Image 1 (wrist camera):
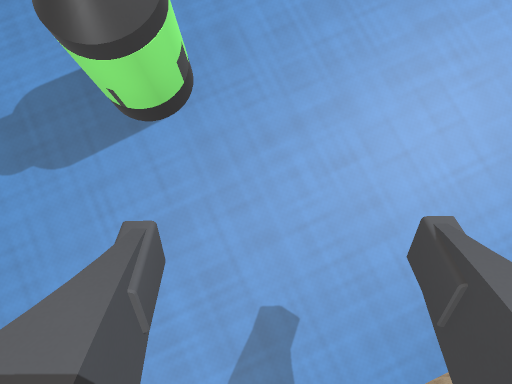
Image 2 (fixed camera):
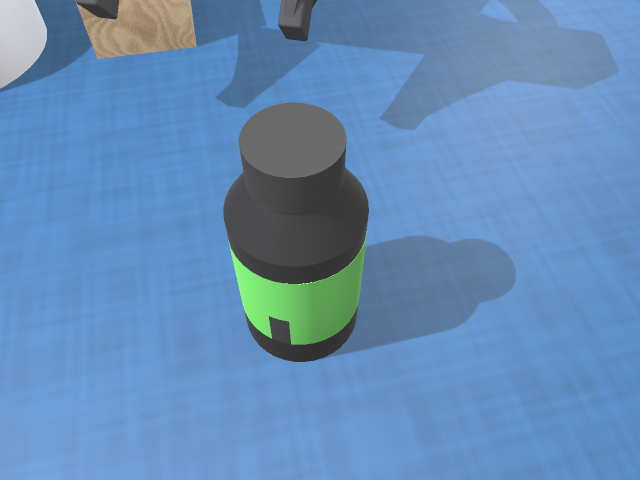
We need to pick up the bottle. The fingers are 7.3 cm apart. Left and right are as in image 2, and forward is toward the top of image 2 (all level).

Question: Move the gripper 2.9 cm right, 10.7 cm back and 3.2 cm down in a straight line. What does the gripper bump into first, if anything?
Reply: The bottle
